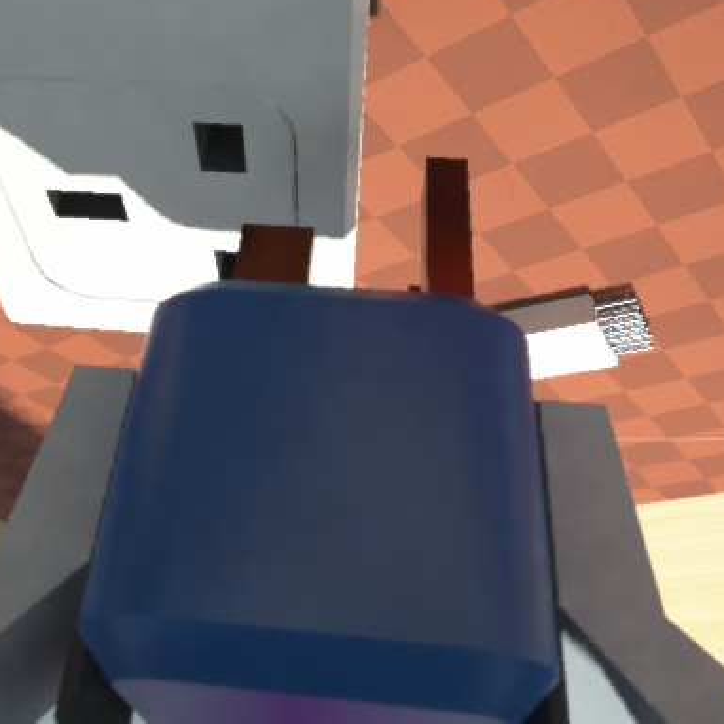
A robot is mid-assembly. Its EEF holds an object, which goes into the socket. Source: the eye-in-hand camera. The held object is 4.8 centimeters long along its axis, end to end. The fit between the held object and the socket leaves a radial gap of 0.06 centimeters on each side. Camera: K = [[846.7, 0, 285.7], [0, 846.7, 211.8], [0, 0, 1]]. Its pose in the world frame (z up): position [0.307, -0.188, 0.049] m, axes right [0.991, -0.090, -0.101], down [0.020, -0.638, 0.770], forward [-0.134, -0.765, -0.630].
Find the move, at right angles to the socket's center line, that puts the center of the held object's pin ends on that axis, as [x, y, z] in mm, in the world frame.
[-23.3, -0.2, 0.0]

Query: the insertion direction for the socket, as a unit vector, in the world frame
[0.00, 0.00, -1.00]

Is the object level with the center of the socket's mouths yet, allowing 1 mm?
No

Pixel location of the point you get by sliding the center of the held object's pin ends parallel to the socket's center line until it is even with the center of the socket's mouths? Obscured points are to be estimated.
(347, 212)

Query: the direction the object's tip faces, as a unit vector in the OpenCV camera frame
[0.10, -0.77, 0.63]

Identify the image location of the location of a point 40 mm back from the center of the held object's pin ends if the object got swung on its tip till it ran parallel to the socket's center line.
(318, 624)

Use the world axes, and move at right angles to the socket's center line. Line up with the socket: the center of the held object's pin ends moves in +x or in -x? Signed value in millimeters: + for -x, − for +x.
23.3

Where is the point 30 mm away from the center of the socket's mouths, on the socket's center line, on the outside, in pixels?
(86, 450)

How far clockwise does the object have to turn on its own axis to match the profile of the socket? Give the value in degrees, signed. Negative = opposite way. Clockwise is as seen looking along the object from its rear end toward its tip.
0

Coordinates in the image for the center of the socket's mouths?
(149, 209)

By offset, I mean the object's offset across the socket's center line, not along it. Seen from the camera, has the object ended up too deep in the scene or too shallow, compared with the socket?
Too shallow

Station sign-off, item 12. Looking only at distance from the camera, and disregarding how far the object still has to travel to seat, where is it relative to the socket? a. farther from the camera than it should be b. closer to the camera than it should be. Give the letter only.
b

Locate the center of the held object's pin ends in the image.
(346, 237)

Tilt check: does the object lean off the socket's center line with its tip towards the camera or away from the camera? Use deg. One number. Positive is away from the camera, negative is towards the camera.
0

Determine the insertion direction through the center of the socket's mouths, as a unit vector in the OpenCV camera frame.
[0.10, -0.77, 0.63]

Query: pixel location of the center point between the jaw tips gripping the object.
(332, 434)
